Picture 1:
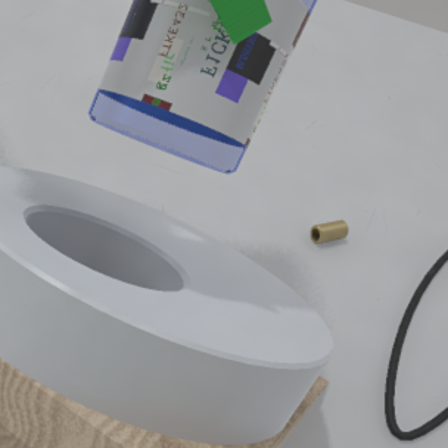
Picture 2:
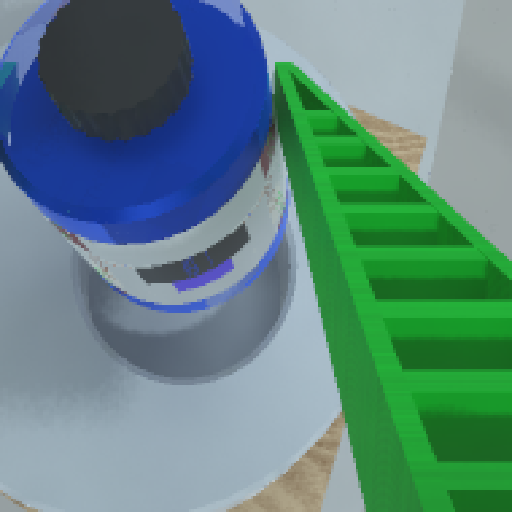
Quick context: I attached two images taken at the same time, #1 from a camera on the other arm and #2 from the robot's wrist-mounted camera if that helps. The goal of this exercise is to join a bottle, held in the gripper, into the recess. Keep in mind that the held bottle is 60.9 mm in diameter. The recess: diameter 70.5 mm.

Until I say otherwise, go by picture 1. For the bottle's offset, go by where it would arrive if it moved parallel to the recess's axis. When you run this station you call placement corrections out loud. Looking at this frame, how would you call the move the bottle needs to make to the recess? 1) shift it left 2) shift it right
1
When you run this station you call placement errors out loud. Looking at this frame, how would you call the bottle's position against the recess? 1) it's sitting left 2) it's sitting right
2
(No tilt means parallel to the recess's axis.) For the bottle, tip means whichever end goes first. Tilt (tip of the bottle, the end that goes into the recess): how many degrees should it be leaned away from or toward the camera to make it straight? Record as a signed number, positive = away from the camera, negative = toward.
10°
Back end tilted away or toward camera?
away
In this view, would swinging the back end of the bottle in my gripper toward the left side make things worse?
Yes
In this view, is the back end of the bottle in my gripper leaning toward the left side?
Yes
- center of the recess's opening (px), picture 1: (107, 245)
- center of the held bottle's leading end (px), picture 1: (159, 146)
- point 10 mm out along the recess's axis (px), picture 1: (117, 223)
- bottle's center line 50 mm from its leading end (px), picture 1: (216, 15)
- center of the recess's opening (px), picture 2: (184, 253)
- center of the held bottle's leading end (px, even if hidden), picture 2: (183, 197)
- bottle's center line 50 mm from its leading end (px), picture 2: (147, 121)
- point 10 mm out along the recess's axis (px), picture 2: (184, 243)
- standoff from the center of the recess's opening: 43.8 mm
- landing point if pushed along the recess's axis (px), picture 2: (184, 246)
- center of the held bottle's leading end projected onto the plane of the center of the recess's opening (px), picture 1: (111, 247)
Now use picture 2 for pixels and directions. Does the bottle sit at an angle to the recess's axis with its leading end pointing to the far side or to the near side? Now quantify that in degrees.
far side, 1°
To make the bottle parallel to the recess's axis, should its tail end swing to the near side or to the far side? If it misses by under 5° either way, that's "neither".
neither
